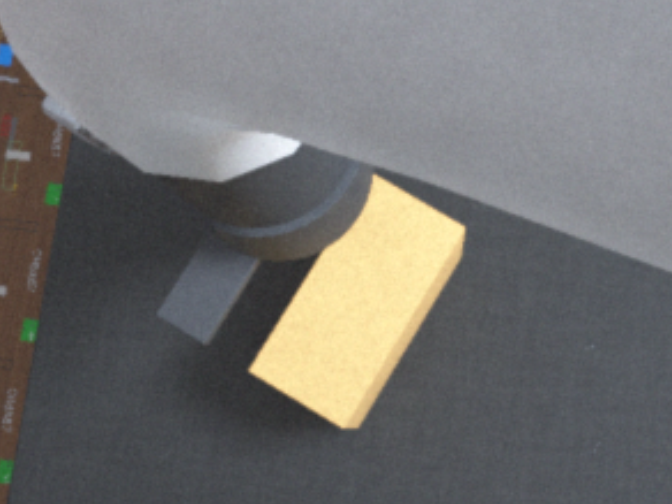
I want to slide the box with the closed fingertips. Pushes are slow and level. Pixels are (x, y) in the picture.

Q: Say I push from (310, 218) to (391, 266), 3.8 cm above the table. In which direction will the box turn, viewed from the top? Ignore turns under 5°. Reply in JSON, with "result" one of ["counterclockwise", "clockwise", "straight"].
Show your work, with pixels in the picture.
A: In the picture, it goes mostly right.
The center of mass is at (364, 308).
The push's line passes above the center of mass.
Pushing right, above the center of mass, turns it clockwise.
Answer: {"result": "clockwise"}
